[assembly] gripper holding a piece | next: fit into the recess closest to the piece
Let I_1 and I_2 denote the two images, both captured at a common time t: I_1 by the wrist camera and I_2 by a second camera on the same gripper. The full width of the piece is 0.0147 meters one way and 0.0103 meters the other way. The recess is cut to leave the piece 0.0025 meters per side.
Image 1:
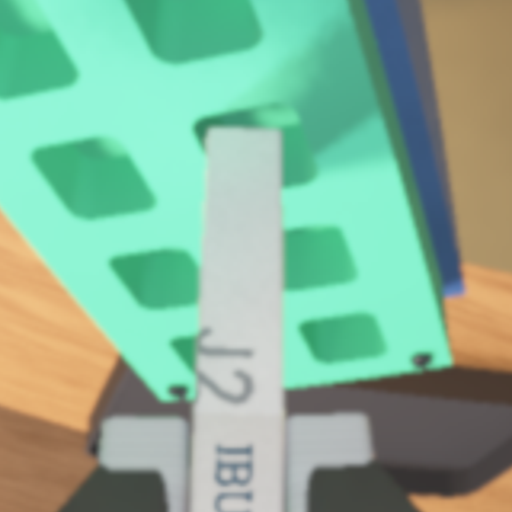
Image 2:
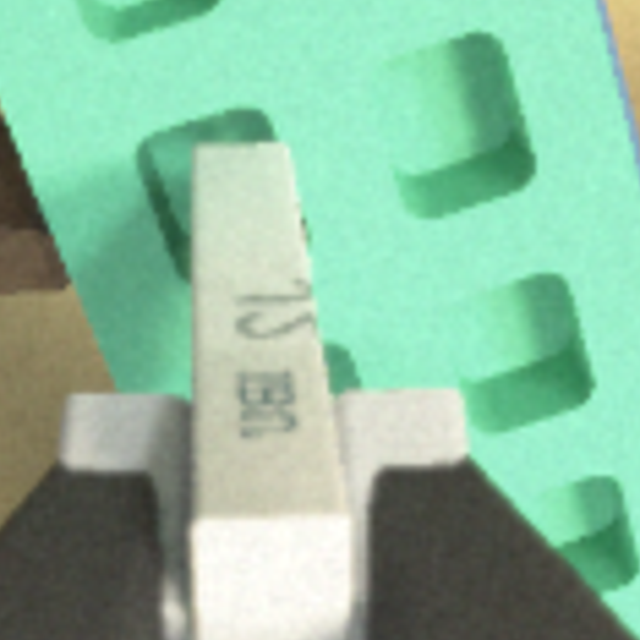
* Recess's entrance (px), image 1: (257, 152)
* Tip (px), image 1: (244, 160)
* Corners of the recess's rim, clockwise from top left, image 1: (185, 119), (290, 99), (323, 182), (227, 198)
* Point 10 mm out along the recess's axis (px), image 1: (256, 207)
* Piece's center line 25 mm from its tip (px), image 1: (241, 311)
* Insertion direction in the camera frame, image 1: [0.03, -0.72, 0.69]
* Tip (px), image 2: (241, 206)
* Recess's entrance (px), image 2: (223, 199)
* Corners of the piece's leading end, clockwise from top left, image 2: (190, 144), (289, 141), (290, 266), (194, 269)
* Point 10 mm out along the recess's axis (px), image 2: (225, 240)
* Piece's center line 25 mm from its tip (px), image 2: (249, 319)
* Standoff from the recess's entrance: 1.6 mm
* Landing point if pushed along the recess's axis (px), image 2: (240, 200)
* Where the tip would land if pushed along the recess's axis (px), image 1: (244, 151)

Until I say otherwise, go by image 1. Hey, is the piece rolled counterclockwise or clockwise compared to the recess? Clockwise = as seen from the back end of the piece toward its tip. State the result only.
Clockwise

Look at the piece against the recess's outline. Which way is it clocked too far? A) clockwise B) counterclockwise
A

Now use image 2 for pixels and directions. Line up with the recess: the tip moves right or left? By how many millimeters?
1.8 mm left

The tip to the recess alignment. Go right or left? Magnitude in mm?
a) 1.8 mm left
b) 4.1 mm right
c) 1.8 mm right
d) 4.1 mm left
a
